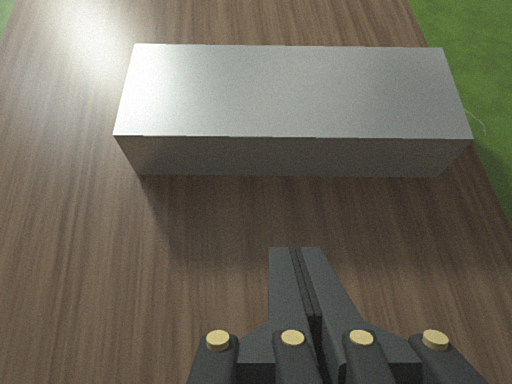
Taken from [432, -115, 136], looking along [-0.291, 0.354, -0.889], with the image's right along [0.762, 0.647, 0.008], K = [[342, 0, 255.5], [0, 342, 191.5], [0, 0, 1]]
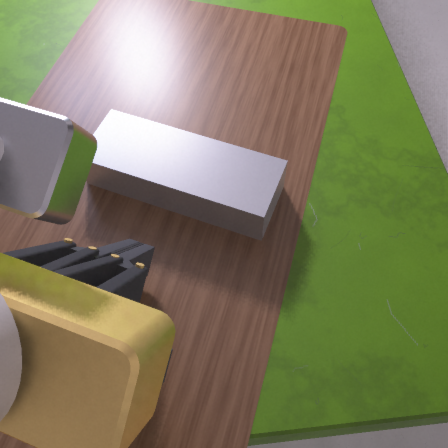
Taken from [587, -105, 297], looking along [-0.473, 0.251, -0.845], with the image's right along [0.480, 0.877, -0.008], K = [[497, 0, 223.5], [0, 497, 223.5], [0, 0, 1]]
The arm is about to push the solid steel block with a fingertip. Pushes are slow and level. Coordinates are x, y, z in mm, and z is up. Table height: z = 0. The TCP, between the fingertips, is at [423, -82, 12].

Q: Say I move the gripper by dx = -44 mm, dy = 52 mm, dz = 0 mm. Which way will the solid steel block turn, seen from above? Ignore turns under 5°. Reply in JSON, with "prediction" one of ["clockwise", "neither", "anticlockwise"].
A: {"prediction": "neither"}

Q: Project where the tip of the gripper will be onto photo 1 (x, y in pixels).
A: [286, 123]

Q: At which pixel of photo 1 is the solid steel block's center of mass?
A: [287, 111]
